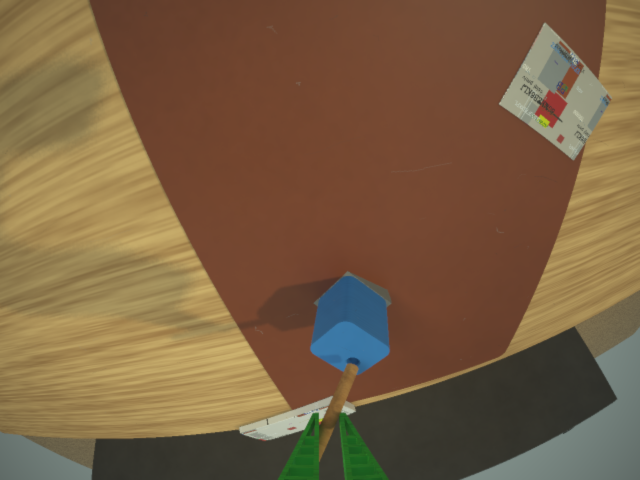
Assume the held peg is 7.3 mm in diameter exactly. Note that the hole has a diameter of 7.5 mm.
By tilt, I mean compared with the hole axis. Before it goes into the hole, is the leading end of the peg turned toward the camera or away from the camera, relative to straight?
toward
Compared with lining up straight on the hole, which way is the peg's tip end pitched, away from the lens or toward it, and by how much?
Toward the lens, 7°
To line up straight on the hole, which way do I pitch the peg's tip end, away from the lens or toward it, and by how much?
Away from the lens, 7°
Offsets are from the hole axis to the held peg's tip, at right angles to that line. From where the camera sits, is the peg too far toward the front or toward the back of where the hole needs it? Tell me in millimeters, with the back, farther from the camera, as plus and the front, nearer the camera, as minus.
-4 mm
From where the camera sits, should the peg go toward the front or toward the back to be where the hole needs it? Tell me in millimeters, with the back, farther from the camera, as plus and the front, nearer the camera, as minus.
+4 mm
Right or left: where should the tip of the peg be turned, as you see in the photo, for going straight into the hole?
left
